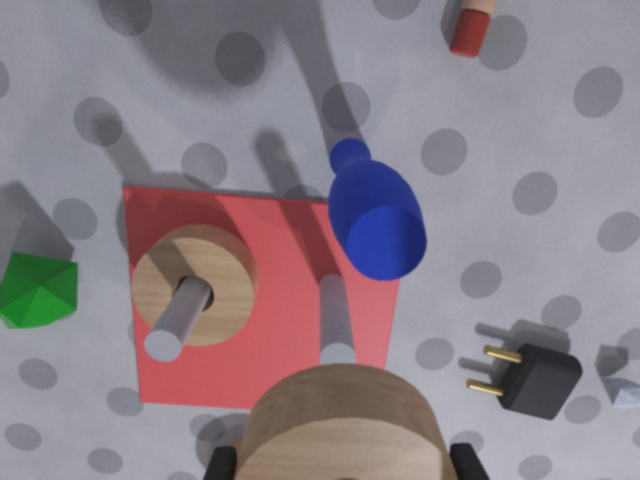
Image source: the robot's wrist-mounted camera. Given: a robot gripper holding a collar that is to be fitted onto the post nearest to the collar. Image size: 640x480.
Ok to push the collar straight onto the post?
Yes. It's lined up and straight, so guide it straight on.
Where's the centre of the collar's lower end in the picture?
(341, 442)
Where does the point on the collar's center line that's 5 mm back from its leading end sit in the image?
(342, 460)
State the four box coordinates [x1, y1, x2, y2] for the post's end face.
[319, 343, 355, 373]
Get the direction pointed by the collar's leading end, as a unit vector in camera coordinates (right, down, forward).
[-0.01, -0.36, 0.93]
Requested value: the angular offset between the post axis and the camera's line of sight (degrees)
36°
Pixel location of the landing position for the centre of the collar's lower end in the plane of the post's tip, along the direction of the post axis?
(335, 357)
